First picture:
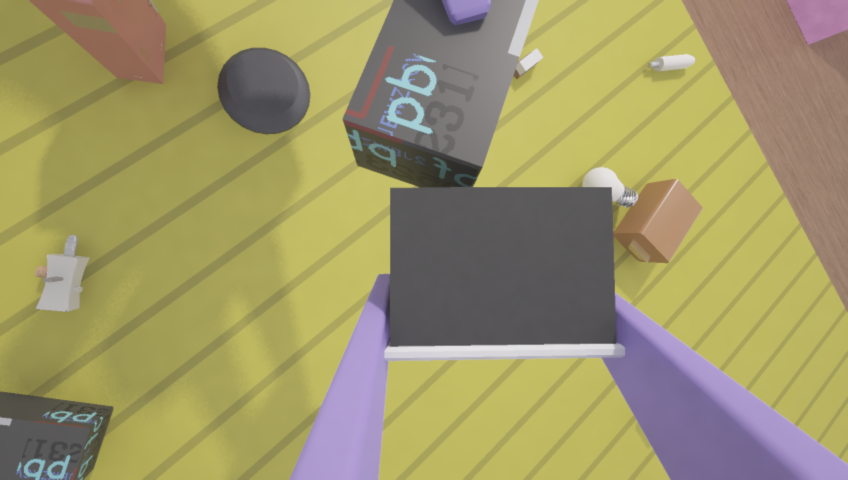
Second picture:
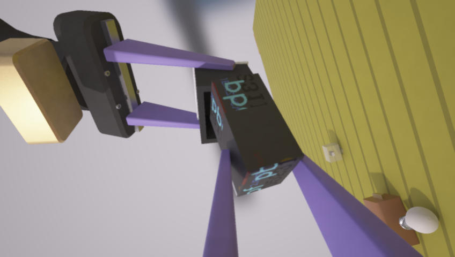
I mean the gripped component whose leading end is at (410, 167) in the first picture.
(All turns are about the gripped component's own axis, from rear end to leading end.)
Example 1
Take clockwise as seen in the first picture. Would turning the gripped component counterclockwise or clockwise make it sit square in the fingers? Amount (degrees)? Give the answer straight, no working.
6° clockwise
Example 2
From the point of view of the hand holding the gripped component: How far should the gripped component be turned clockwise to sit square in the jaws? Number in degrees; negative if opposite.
-6
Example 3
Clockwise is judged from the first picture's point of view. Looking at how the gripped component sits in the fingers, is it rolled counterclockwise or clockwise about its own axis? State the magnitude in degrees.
6° counterclockwise
